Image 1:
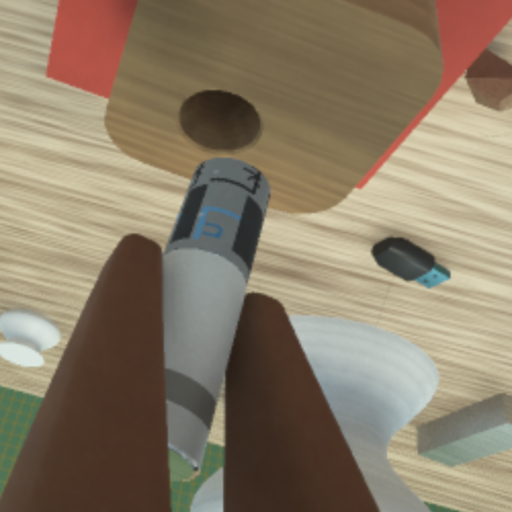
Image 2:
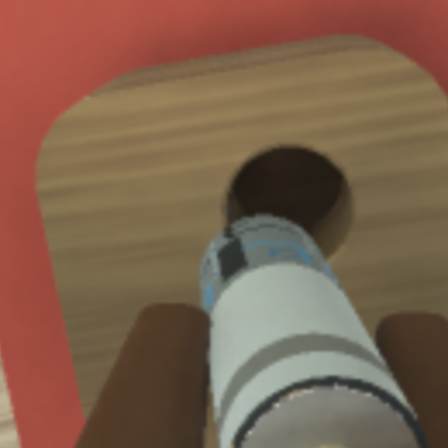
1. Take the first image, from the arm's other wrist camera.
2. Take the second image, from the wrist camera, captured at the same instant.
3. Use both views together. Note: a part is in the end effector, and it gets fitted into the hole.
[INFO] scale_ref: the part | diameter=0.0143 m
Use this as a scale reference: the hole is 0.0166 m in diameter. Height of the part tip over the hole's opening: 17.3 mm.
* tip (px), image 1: (231, 185)
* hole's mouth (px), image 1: (218, 123)
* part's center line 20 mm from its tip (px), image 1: (203, 273)
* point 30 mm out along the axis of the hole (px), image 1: (192, 243)
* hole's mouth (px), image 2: (290, 210)
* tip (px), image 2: (261, 276)
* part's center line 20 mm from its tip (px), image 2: (281, 333)
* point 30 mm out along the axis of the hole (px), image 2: (295, 273)
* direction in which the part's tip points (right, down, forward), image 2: [-0.07, -0.18, 0.98]
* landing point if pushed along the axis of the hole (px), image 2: (262, 239)
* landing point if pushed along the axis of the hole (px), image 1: (243, 120)
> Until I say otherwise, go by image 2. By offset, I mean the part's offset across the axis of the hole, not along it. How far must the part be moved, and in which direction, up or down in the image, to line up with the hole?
4 mm up
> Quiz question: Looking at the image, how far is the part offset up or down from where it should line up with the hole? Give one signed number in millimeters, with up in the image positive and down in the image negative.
-4 mm
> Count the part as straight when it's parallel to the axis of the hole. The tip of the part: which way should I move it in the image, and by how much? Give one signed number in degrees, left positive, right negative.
-6°
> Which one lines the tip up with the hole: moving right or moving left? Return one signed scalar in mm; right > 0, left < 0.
4
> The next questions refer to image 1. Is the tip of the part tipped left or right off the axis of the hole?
right
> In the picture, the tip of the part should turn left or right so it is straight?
left
